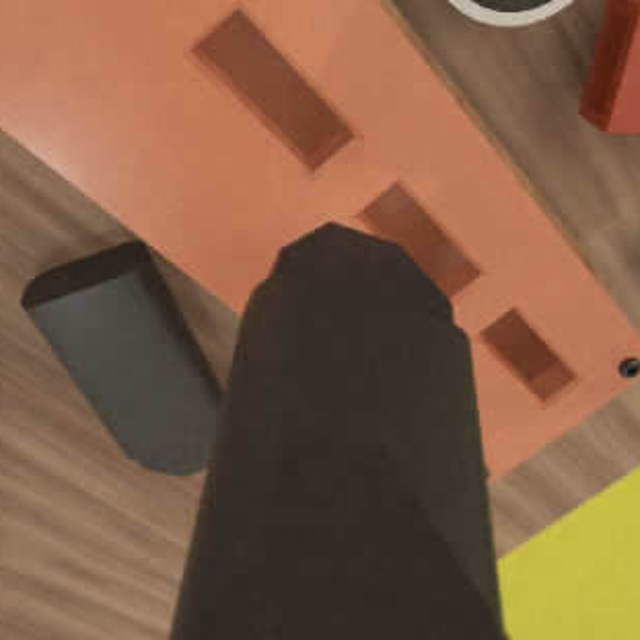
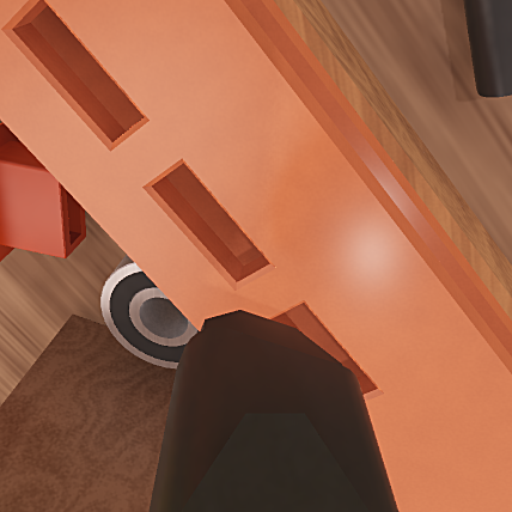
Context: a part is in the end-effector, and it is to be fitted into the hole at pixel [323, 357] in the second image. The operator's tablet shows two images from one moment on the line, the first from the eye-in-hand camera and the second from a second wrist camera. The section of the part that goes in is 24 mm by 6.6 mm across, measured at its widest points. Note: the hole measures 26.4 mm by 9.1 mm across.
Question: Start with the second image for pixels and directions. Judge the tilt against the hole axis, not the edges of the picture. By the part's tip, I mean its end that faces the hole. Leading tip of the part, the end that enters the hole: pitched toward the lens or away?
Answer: Away
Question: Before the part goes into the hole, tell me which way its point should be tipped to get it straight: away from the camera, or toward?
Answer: Toward
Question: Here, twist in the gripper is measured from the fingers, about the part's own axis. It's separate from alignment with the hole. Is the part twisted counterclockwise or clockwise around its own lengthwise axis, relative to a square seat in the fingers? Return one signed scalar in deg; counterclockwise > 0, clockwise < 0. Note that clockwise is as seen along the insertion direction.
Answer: -22.3
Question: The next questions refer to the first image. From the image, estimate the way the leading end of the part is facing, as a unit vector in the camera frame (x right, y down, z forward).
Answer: [0.05, -0.61, 0.79]
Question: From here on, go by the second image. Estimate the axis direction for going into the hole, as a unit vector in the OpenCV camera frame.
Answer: [0.20, -0.44, 0.88]
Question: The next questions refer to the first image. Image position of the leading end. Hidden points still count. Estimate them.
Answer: (361, 239)
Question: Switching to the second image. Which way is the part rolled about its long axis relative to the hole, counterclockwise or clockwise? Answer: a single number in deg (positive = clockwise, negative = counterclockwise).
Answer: -30.2
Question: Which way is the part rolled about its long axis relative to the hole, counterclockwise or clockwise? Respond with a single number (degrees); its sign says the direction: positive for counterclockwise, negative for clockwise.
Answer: 30.2
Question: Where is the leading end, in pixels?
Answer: (265, 325)
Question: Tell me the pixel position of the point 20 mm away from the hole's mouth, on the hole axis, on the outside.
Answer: (310, 436)
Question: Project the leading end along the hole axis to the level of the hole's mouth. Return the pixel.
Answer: (278, 283)
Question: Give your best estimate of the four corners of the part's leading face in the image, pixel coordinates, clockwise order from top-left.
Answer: (240, 309), (295, 328), (289, 341), (234, 323)
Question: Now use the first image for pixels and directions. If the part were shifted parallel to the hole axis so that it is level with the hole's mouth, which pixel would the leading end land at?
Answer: (344, 198)
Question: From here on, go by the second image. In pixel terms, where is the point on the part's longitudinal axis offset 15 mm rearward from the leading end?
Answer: (268, 375)
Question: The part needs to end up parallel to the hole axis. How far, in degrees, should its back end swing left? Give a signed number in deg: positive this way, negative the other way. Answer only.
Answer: 12.0
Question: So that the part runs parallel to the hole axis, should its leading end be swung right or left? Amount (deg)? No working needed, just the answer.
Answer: 12.0° right
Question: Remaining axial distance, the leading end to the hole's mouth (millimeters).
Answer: 12.6 mm
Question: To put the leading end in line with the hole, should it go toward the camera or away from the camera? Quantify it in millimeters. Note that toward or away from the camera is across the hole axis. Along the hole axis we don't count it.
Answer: 15.9 mm away
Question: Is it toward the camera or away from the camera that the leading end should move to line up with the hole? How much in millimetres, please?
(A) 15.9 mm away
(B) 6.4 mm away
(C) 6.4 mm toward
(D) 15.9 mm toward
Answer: A
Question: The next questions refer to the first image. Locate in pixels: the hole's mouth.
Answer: (278, 98)
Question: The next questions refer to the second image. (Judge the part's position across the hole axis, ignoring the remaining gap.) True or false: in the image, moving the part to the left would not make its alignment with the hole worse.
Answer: False
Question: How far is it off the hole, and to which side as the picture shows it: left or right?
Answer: 12.5 mm to the left
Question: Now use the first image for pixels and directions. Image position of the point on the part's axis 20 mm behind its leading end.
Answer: (355, 352)
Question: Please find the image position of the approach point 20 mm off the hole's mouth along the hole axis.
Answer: (296, 154)
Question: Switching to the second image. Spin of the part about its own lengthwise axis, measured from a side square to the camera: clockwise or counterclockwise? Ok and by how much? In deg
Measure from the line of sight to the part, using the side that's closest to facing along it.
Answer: 24.7° clockwise
